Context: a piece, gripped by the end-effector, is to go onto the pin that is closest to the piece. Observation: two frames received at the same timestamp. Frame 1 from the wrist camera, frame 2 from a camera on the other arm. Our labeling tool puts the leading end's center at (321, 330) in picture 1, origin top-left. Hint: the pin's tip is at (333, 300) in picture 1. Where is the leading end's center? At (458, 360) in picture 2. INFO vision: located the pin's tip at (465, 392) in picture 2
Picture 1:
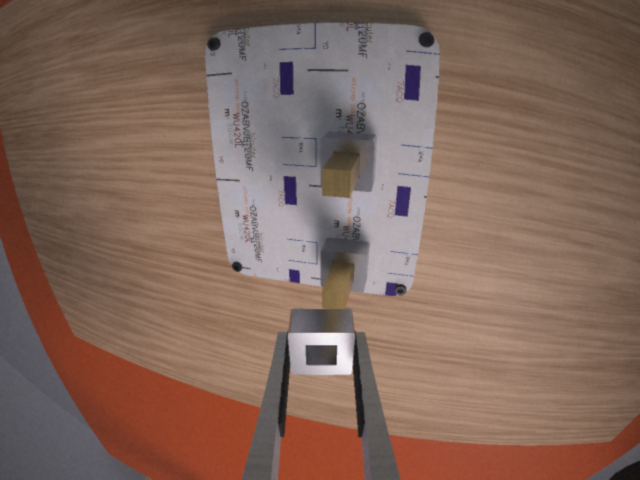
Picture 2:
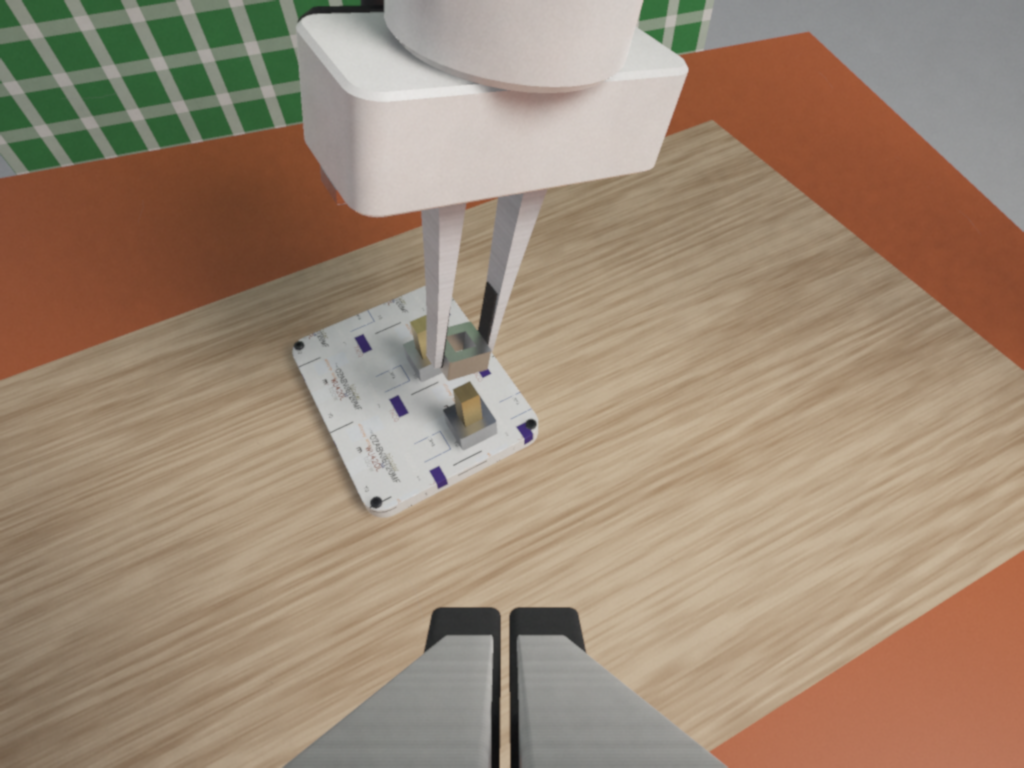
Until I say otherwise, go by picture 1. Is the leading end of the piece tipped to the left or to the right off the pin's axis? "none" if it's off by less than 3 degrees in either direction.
Left
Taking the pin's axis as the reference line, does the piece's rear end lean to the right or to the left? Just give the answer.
Right
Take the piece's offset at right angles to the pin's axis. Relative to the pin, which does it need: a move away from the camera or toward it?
away
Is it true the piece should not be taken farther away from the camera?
No
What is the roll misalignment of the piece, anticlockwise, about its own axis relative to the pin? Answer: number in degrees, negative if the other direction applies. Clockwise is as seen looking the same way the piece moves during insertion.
0
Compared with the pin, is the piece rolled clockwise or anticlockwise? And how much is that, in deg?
0 degrees
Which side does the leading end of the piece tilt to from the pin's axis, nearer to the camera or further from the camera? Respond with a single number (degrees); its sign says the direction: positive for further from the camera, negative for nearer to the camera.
+4
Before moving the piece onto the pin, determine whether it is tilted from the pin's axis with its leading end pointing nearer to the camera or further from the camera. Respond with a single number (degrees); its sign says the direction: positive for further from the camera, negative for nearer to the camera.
+4
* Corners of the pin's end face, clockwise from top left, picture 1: (321, 290), (345, 293), (344, 311), (321, 308)
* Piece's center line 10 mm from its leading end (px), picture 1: (321, 351)
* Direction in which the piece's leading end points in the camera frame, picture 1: [0.00, -0.49, 0.87]
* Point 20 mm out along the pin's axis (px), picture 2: (461, 366)
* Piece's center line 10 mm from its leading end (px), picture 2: (460, 344)
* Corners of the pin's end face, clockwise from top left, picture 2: (452, 389), (470, 380), (479, 394), (461, 403)
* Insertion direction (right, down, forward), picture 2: [0.04, 0.56, 0.83]
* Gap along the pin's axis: 20.9 mm
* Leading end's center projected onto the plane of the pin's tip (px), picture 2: (462, 386)
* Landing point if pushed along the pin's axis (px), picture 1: (333, 293)
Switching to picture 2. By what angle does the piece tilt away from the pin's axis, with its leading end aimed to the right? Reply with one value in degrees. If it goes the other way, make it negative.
-12
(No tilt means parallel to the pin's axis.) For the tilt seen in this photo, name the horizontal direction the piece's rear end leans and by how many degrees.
Right, 12°
